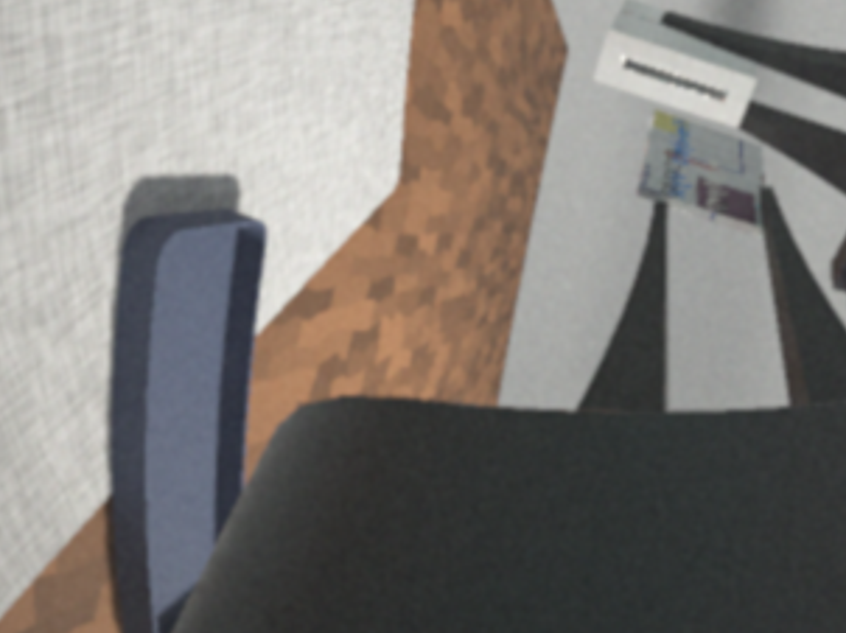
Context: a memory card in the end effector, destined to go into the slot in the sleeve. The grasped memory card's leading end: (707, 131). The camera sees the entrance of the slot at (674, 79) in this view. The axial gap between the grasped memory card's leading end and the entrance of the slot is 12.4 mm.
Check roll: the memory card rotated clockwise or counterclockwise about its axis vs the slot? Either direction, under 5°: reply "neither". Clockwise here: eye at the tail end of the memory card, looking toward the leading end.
neither
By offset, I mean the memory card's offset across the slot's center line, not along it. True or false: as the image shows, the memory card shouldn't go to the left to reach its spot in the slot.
False
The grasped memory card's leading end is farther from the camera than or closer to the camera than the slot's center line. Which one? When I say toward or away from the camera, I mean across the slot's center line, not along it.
Farther
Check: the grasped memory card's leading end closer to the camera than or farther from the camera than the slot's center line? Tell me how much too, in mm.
5 mm farther
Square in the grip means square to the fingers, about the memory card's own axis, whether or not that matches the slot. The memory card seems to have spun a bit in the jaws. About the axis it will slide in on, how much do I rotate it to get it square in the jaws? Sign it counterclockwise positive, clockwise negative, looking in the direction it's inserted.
22°
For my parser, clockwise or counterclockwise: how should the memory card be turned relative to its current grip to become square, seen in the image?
counterclockwise
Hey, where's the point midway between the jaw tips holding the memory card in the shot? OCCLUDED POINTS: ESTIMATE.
(713, 197)
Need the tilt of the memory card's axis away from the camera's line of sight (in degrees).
27
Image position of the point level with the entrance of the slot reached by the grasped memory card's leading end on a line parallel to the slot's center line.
(710, 107)
